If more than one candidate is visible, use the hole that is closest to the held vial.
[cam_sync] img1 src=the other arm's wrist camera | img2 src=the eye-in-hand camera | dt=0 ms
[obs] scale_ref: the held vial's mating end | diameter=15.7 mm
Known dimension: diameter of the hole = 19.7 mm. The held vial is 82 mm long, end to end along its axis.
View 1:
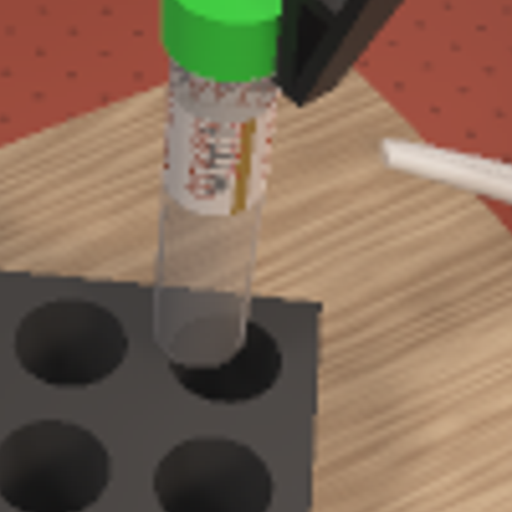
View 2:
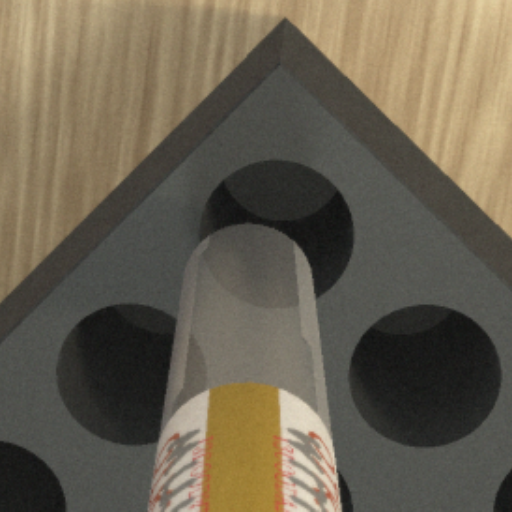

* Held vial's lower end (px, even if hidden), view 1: [198, 332]
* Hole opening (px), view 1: [225, 357]
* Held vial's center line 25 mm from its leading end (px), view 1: [207, 240]
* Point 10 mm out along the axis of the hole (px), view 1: [229, 321]
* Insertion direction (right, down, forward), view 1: [-0.01, 0.53, 0.85]
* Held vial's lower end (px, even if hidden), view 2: [247, 281]
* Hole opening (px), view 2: [276, 235]
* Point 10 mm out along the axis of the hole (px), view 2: [274, 262]
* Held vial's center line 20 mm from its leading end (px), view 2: [246, 357]
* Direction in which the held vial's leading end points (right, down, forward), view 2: [-0.01, -0.21, 0.98]
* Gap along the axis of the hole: 6.4 mm
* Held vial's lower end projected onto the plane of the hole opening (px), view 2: [250, 263]
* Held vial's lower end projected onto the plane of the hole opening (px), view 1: [195, 356]

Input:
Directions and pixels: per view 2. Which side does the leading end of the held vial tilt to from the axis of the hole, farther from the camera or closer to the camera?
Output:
Closer

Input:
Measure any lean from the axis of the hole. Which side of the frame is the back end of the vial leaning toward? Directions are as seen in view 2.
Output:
Right

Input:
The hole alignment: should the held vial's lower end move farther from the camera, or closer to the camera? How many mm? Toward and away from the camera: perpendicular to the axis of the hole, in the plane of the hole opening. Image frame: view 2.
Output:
4.1 mm closer

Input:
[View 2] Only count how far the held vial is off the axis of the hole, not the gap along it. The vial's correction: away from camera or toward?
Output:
Toward the camera.

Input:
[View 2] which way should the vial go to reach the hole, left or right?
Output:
right

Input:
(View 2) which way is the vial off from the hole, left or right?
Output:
left

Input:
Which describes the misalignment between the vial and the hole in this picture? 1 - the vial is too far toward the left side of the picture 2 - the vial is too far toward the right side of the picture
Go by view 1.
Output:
1

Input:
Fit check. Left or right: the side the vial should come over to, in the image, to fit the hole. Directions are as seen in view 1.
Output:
Right
